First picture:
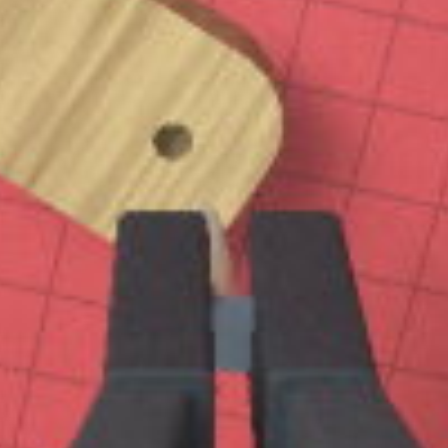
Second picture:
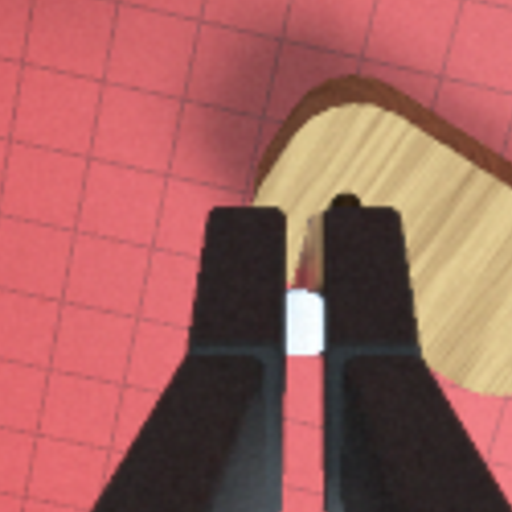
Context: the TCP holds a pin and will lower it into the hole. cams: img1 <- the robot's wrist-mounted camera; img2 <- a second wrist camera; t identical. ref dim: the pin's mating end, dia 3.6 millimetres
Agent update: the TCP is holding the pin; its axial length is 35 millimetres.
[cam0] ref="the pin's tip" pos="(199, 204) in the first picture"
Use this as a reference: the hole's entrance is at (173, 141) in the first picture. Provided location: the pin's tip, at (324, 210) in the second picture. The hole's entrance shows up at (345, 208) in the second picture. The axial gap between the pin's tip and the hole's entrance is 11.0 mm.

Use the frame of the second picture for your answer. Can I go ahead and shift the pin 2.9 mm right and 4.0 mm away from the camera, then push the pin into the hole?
No. Swing the pin's tail end 5° right, pivoting on its tip. Then make that move, and slide it straight in.
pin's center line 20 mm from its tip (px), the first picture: (218, 272)
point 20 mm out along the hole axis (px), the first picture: (172, 200)
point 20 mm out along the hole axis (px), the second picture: (348, 264)
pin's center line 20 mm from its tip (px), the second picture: (311, 270)
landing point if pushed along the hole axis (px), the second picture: (323, 182)
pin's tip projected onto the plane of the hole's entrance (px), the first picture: (198, 171)
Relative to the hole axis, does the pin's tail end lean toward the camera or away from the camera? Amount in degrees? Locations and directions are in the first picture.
0°
